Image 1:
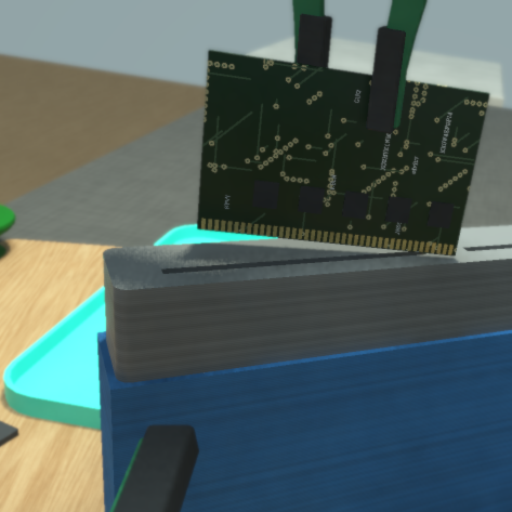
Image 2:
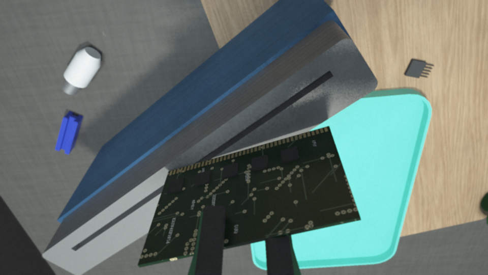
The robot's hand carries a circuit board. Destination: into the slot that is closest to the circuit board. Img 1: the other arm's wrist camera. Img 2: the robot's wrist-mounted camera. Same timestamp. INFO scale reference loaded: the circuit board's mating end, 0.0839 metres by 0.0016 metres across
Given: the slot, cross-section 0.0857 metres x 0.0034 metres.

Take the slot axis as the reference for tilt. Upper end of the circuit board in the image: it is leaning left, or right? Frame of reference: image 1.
right
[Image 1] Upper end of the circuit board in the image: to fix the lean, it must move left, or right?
left
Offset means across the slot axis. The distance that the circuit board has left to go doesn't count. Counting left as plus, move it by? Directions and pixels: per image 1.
8 mm
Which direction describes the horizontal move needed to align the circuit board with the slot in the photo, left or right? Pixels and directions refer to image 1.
Left
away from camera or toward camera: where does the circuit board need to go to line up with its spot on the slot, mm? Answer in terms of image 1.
toward camera, 11 mm
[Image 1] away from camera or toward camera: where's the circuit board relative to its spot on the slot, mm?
away from camera, 11 mm
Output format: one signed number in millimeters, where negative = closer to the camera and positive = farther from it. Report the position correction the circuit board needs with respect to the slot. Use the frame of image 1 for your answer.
-11
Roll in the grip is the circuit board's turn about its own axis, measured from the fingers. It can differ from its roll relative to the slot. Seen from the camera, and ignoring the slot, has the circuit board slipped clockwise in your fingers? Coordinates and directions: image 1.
No
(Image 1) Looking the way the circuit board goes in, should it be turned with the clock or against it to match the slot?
Against it
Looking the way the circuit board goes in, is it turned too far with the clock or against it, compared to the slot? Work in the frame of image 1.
With it
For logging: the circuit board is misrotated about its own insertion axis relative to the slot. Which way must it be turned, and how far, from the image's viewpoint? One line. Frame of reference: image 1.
counterclockwise 18 degrees
